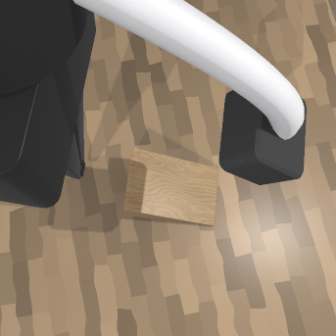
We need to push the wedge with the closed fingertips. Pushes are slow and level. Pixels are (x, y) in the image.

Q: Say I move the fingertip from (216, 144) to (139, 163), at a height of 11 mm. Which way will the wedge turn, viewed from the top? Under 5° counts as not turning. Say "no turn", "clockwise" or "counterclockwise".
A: counterclockwise
